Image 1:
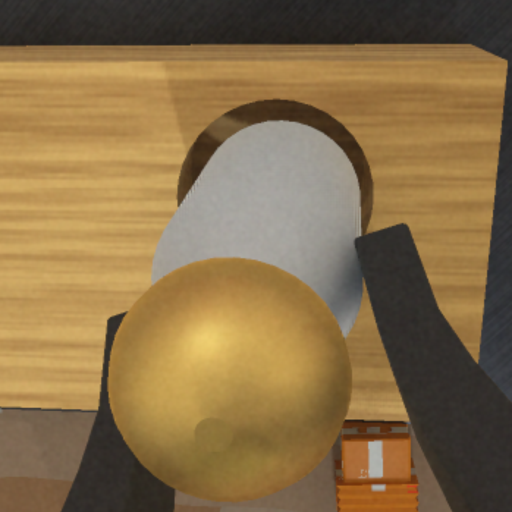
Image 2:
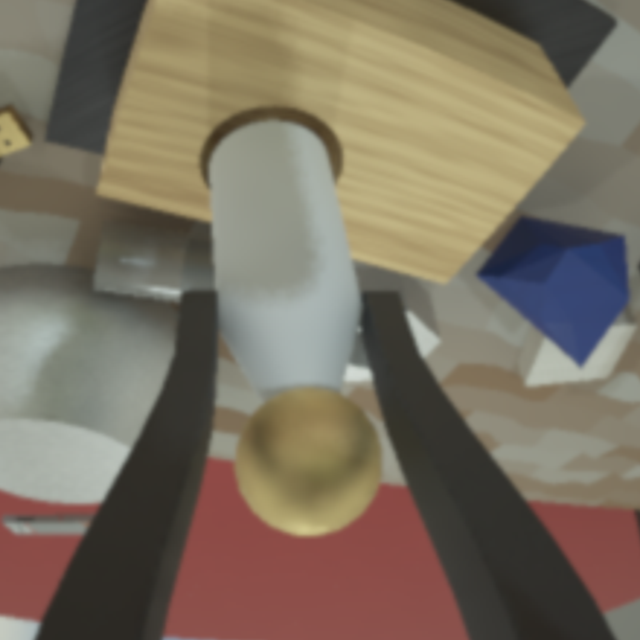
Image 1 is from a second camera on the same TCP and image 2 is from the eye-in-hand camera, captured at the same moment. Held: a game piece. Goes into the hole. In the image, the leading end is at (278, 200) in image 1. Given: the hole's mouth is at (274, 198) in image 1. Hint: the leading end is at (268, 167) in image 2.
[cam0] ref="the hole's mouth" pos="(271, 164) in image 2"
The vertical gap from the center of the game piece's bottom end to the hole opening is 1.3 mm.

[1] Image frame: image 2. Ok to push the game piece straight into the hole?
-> No. Tilt the game piece's rear end 3° left, pivoting on its leading end. Then guide it straight in.
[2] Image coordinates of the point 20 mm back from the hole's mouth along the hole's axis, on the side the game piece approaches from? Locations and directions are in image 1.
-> (271, 231)
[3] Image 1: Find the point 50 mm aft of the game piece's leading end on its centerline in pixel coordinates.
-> (247, 313)
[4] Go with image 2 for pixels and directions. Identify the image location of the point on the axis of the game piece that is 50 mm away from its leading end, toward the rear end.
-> (296, 366)
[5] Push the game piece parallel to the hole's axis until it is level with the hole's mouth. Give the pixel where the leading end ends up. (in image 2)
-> (268, 163)
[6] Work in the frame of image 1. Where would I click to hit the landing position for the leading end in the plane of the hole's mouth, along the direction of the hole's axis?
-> (278, 198)
